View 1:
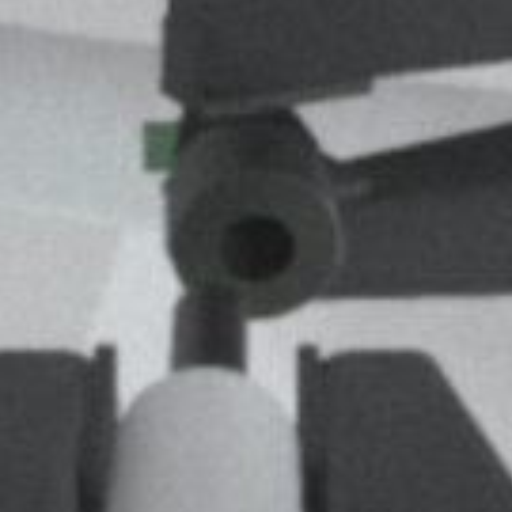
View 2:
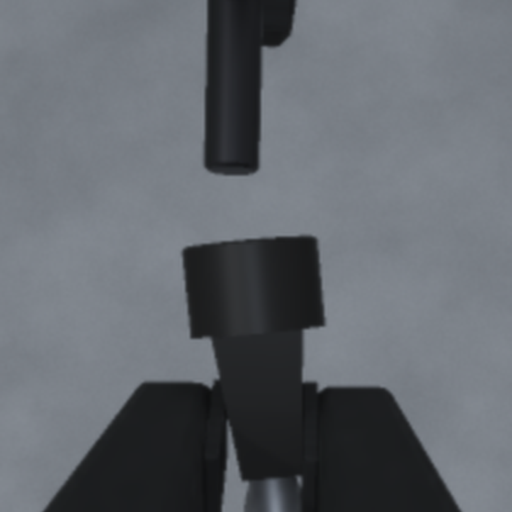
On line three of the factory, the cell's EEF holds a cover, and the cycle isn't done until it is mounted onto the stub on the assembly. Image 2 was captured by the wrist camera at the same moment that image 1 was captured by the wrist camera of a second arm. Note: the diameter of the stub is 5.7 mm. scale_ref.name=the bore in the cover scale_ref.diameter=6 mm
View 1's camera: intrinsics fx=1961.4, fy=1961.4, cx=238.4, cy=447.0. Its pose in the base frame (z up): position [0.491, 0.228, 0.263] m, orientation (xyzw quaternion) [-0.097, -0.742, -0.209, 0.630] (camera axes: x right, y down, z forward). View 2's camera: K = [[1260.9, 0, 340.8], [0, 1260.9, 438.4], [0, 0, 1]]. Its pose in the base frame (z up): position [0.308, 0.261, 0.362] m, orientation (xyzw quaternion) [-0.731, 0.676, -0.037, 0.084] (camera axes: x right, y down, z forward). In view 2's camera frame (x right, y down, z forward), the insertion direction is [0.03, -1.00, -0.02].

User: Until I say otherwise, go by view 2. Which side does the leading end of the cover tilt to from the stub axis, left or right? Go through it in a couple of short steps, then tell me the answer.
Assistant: Leading end at (249, 242)
20 mm back along its center line: (269, 441)
If it were straight, that would be at (244, 444)
The difference has a component of 24.4 px right
At about 10.01 px/mm, that's 24.4 / 10.01 = 2.4 mm
Its back end leans asin(2.4 / 20) = 7° that way, so its leading end points left
Answer: Left
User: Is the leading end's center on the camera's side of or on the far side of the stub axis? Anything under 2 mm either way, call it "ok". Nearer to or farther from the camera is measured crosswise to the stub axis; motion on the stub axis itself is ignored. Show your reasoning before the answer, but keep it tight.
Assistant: View 2: leading end at (249, 242), stub at (231, 171)
View 1: leading end at (257, 249), stub at (210, 314)
Let g be the gap along the axis, d the offset away from view 2's camera, and s the offset to the right in view 2
s ≈ 2.0 mm
In view 2 it looks 6.8 mm out along the axis: 0.98 g + 0.18 d = 6.8
In view 1 it looks 3.5 mm across the axis (right is positive): -1.0 d - 0.07 s = 3.5
Solving: g = 7.6 mm, d = -3.6 mm
Answer: Camera's side
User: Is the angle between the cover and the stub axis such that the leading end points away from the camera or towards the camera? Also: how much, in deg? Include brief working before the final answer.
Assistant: If it were straight, the cover would be seen about 83° from end-on
It's seen about 87° from end-on
Its back end leans 87 - 83 = 4° away from the camera, so its leading end points towards the camera
Answer: 4 degrees towards
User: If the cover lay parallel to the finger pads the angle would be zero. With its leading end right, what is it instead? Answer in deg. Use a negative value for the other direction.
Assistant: -7
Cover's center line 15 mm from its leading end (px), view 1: (240, 161)
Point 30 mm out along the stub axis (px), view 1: (214, 173)
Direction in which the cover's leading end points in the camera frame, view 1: [0.09, 0.57, -0.81]
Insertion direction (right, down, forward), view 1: [0.00, 0.48, -0.88]
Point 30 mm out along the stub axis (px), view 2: (224, 465)
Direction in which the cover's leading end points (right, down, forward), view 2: [-0.09, -0.99, -0.12]
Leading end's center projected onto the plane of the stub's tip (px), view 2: (251, 165)
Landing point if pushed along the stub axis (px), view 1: (257, 288)
